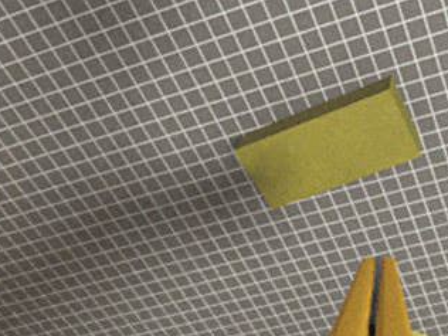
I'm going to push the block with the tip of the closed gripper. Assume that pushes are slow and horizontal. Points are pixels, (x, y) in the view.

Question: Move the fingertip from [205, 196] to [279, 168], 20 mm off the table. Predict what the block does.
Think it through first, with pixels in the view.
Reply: In the view, it goes mostly right.
The center of mass is at [330, 144]. Projected to the push's height, it's at [328, 150].
The push's line passes through the center of mass.
Pushing right, through the center of mass, slides it with almost no turn.
Answer: It slides along with almost no turn.
